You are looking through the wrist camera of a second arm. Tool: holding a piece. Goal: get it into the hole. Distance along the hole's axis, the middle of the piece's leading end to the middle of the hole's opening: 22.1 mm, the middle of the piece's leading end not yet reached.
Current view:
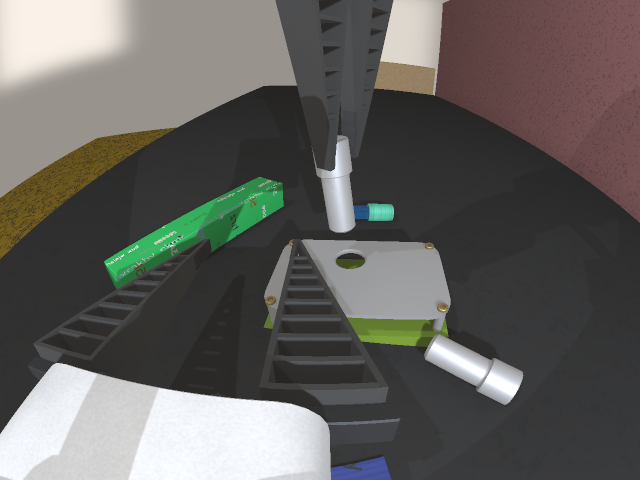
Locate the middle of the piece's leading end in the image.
[342, 228]
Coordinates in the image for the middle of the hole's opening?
[350, 258]
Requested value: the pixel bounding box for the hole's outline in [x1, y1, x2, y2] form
[335, 250, 365, 267]
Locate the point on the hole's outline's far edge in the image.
[350, 249]
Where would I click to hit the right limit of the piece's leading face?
[352, 226]
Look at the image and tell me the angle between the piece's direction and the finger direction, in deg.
10°
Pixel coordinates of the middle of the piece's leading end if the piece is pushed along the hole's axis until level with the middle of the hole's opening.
[343, 258]
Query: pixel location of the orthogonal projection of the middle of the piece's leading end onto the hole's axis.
[349, 227]
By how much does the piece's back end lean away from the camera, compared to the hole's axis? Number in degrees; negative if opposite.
2
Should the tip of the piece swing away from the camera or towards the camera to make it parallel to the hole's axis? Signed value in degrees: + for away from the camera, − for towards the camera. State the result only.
2
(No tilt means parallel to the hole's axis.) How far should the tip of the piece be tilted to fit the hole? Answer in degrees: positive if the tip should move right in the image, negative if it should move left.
-5°
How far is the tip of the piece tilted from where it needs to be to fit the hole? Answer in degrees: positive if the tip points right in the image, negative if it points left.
+5°
